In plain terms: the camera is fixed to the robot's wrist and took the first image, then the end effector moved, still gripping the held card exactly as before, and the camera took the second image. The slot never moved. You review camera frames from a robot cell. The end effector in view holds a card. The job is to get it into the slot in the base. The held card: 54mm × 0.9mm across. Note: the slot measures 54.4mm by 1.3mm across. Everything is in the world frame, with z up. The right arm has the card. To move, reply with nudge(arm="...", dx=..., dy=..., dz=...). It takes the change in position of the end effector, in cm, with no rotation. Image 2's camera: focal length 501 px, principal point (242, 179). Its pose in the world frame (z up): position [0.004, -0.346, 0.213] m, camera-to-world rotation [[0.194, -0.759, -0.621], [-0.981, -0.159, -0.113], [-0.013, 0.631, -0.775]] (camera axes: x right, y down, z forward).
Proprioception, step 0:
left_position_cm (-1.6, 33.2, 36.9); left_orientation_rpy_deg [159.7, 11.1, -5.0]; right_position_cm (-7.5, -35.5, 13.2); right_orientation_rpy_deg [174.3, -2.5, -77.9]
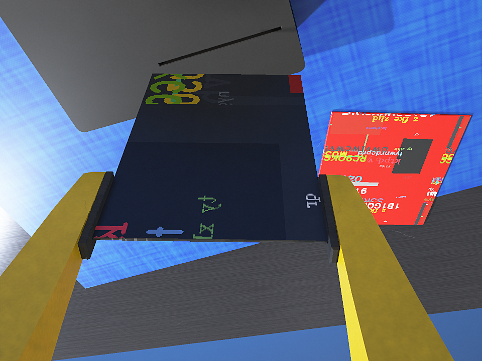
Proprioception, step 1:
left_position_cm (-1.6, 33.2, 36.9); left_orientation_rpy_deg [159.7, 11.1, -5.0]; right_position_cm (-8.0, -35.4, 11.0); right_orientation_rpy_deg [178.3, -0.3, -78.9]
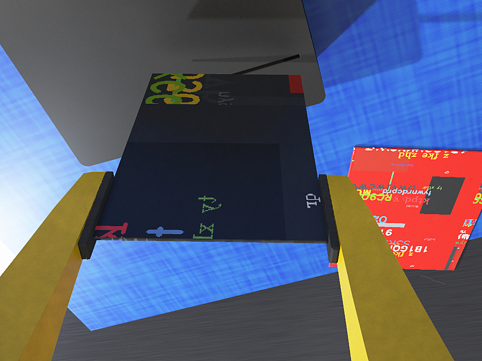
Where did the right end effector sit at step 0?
(-7.5, -35.5, 13.2)

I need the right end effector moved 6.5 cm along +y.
nudge(arm="right", dx=0.0, dy=6.5, dz=0.0)

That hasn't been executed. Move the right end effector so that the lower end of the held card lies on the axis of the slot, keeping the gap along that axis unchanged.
nudge(arm="right", dx=-0.6, dy=-0.3, dz=0.0)
